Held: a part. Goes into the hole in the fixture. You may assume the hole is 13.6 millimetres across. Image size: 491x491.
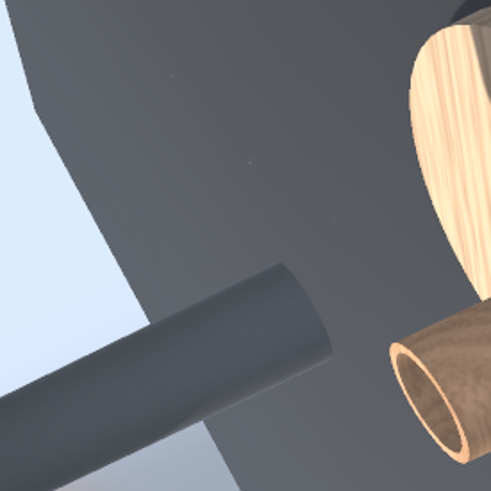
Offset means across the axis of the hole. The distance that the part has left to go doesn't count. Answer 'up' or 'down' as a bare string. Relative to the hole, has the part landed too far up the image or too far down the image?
up
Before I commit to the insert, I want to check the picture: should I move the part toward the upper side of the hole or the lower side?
Move it toward the lower side in the picture.
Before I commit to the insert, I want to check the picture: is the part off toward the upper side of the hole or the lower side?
It's off toward the upper side in the picture.
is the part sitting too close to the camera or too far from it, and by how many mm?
too close to the camera, 5.7 mm
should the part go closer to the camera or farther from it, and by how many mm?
farther from the camera, 5.7 mm
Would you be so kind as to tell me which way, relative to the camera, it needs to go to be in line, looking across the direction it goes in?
Away from the camera
